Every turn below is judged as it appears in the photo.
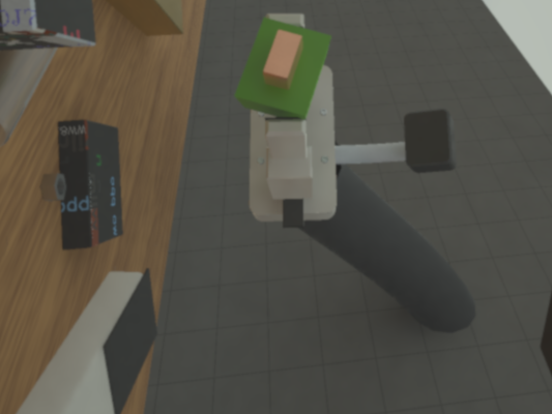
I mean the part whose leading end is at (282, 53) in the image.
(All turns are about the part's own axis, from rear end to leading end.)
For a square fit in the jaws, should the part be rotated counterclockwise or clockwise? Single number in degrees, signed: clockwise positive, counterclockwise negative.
-18
